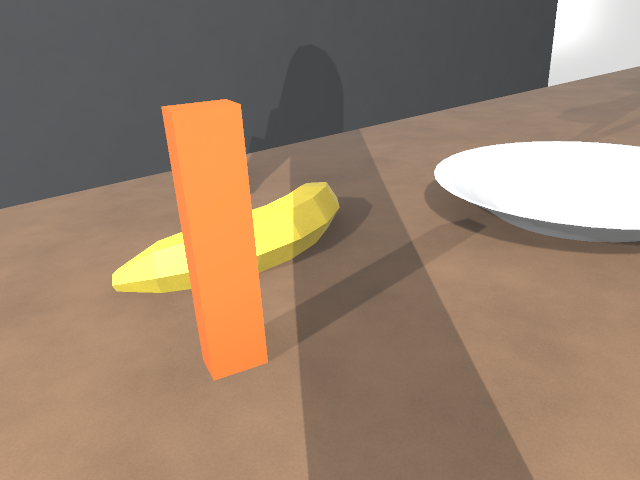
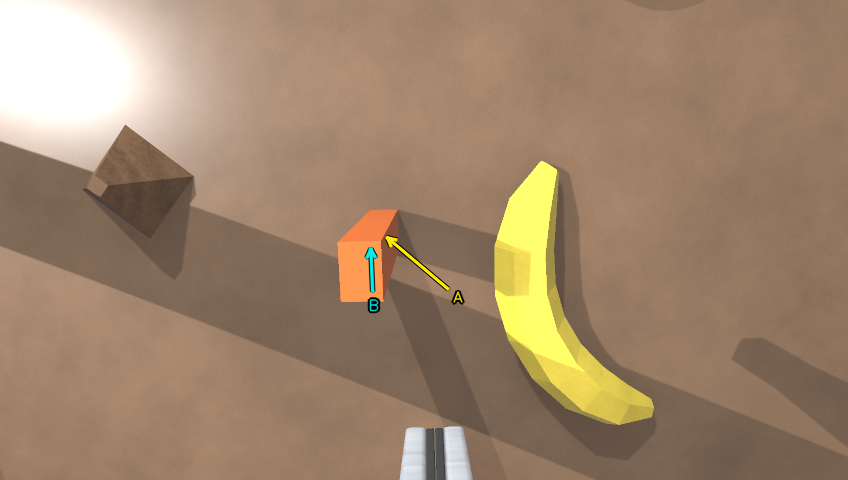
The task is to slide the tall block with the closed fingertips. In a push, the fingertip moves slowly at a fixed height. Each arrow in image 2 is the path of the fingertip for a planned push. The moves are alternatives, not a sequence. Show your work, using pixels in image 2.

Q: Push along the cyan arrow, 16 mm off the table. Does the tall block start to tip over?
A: Center of mass: (375, 245)
Path: (372, 291) to (370, 249)
The push is 16 mm up, and the edge of the base is 12 mm past the center of mass.
Tipping takes table friction over about 0.8, and most tables have less.
Answer: No

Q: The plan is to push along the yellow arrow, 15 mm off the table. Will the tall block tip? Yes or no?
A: Center of mass: (375, 245)
Path: (447, 288) to (387, 237)
The push is 15 mm up, and the edge of the base is 9 mm past the center of mass.
Tipping takes table friction over about 0.6, and most tables have less.
Answer: No
